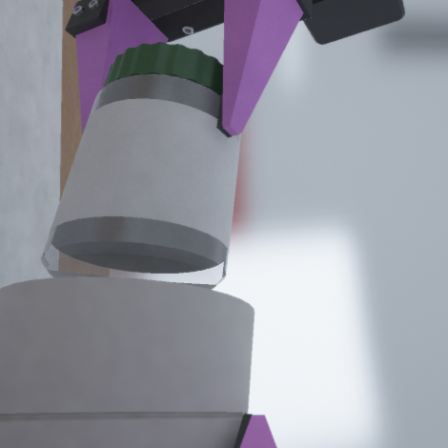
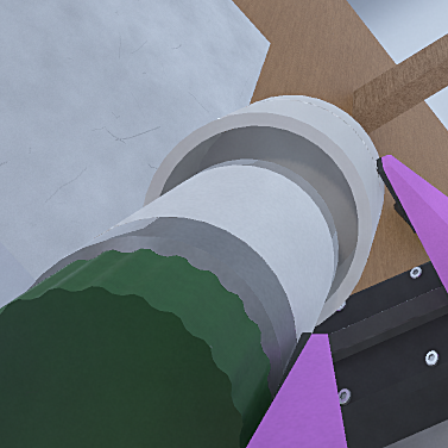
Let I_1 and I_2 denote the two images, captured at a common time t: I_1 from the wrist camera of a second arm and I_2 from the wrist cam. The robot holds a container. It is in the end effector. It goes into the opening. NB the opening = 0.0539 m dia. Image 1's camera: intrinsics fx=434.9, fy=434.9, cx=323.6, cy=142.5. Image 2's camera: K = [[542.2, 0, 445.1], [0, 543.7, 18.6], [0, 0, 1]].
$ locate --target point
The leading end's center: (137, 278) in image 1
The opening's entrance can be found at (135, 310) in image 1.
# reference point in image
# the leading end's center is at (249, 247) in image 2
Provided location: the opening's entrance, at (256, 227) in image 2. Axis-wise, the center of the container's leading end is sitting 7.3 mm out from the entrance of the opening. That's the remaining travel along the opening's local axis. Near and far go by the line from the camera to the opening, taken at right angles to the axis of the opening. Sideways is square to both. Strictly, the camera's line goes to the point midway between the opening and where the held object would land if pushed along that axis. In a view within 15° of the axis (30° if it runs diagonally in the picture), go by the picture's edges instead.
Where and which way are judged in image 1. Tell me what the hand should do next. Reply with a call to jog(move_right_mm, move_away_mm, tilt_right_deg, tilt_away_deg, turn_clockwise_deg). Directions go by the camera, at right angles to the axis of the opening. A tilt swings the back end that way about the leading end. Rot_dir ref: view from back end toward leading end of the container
jog(1.1, 2.0, 0, 0, 0)
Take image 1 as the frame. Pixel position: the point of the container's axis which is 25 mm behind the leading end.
(155, 192)
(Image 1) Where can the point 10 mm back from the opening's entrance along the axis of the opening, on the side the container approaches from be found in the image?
(143, 271)
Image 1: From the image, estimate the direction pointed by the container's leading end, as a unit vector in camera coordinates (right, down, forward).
[0.02, 0.84, -0.54]
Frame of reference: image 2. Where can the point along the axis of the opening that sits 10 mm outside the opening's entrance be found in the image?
(243, 243)
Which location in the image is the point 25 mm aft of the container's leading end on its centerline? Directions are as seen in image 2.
(207, 297)
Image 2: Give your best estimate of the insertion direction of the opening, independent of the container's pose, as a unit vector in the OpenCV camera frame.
[-0.01, 0.01, 1.00]
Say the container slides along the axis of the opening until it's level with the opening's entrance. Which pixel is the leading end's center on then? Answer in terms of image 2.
(259, 235)
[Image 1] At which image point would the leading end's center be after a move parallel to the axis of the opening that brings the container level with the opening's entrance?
(131, 308)
